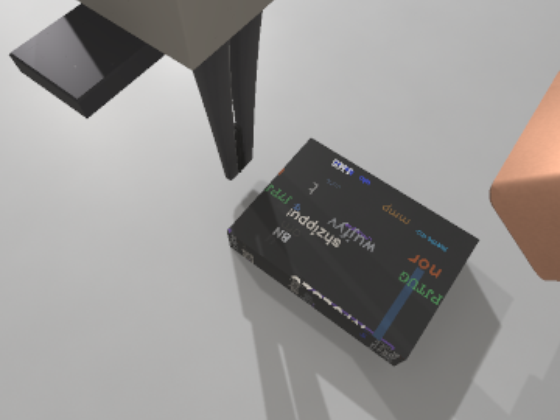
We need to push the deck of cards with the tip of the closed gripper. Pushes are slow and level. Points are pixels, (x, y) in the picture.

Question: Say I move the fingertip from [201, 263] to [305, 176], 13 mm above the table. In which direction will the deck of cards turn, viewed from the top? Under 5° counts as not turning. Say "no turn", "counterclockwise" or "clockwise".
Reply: clockwise
